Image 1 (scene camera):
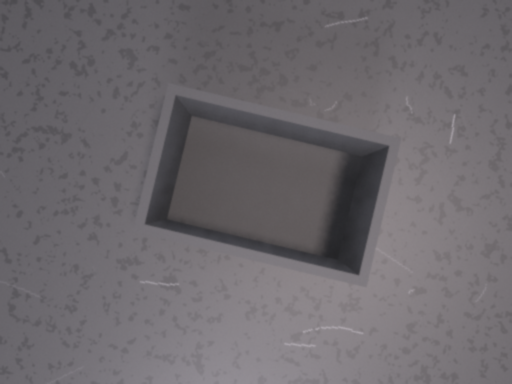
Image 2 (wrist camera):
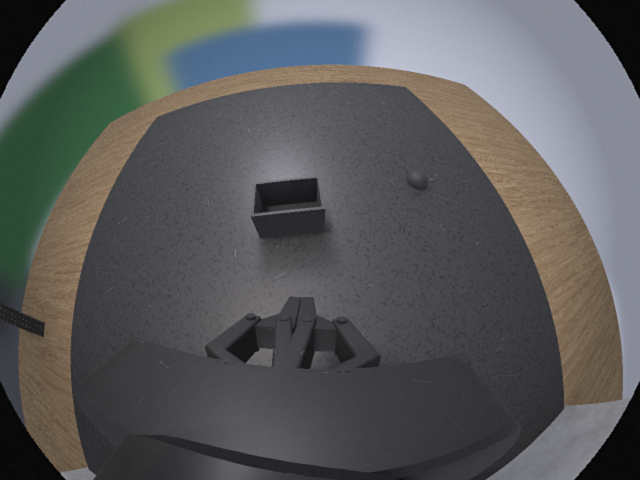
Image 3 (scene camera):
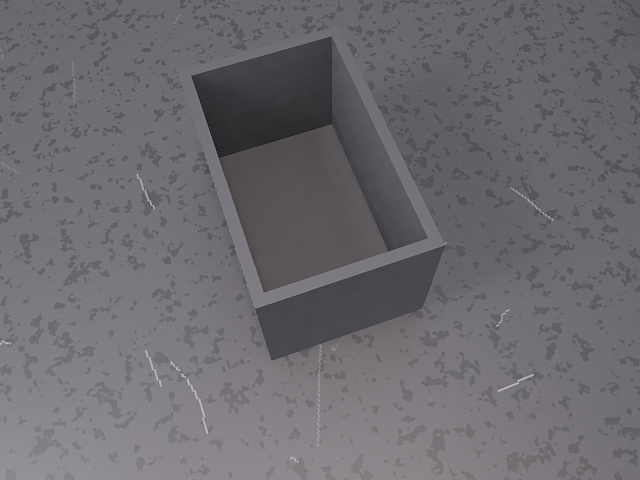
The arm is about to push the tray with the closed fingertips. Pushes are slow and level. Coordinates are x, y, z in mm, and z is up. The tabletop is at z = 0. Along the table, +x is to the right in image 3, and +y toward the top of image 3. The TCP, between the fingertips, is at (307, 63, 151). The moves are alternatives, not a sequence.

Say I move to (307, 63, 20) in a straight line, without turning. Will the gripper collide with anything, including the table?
No.

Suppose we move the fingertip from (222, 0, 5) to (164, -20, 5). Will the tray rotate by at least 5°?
Yes.

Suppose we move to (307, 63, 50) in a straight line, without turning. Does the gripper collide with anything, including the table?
No

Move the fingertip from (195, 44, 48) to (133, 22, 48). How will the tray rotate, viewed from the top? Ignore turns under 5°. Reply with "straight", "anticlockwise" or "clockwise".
anticlockwise

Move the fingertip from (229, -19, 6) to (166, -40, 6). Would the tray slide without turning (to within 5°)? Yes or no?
No

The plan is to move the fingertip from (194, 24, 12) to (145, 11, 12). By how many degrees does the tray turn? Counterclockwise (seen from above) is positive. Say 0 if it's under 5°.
23

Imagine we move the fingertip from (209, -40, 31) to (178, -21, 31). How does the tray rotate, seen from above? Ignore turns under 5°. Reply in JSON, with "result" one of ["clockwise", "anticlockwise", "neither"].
{"result": "clockwise"}

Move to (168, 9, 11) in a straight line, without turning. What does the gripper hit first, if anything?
The tray

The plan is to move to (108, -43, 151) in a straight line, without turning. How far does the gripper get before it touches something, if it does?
All the way
